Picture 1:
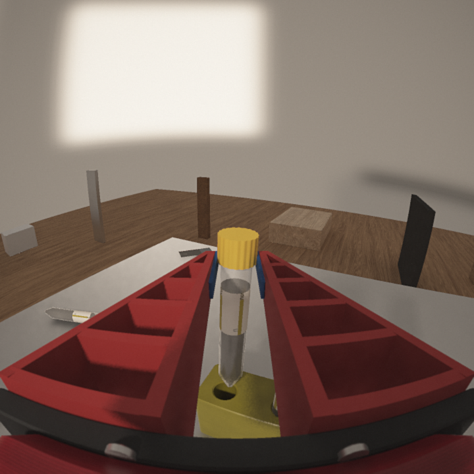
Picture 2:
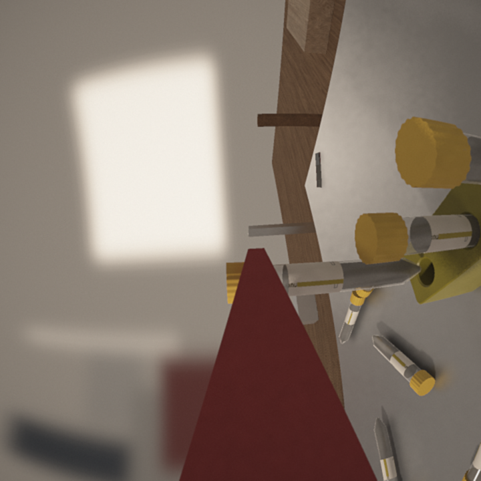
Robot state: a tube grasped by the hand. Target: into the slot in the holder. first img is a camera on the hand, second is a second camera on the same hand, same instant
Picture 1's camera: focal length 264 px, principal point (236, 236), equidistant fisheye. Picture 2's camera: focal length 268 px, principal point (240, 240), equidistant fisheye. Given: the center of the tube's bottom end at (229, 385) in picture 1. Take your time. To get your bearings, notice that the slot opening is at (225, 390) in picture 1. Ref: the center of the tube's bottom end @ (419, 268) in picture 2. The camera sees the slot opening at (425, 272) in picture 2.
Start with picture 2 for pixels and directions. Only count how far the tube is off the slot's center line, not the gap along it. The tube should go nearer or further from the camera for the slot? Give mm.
Further, 2.2 mm.
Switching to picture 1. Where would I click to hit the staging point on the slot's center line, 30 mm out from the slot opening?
(224, 362)
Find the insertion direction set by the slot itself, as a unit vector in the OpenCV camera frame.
[-0.02, 0.94, 0.34]
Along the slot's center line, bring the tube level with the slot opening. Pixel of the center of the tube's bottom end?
(229, 390)
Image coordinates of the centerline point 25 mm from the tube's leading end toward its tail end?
(231, 361)
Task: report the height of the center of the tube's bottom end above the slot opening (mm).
6.1 mm
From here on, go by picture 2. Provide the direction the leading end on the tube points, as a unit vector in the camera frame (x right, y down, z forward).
[1.00, -0.04, 0.03]
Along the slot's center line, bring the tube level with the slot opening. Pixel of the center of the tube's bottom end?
(426, 267)
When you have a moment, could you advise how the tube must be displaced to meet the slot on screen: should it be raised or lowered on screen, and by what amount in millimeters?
Lowered, 2.5 mm
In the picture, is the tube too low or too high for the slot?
It's too high in the picture.
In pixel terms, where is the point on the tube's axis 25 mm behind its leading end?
(385, 272)
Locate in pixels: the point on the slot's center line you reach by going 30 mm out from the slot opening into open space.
(385, 278)
